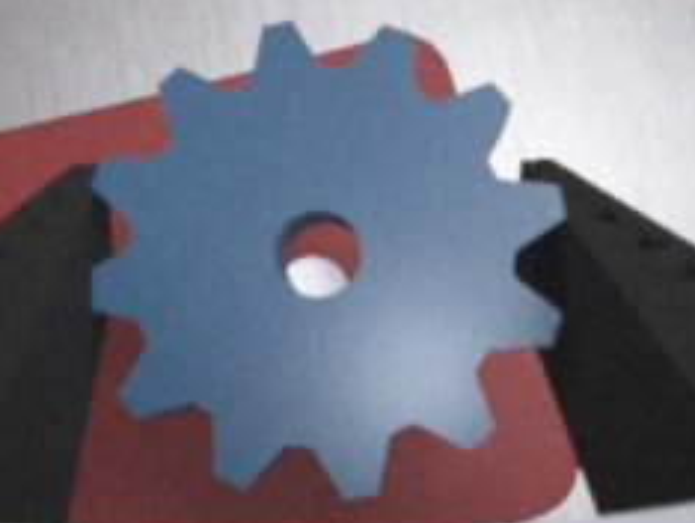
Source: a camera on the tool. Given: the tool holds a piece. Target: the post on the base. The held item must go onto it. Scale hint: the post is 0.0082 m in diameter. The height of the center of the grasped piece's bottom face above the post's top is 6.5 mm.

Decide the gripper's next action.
Tilt the piece's top 9° right and 3° up in the image, pivoting on its lower end. Move the piece 1.3 mm left and 2.5 mm down in the image. Then push it straight on.
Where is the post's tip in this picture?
[313, 291]
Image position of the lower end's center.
[327, 262]
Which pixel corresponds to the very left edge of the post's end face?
[277, 291]
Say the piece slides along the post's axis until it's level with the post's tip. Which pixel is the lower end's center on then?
[323, 270]
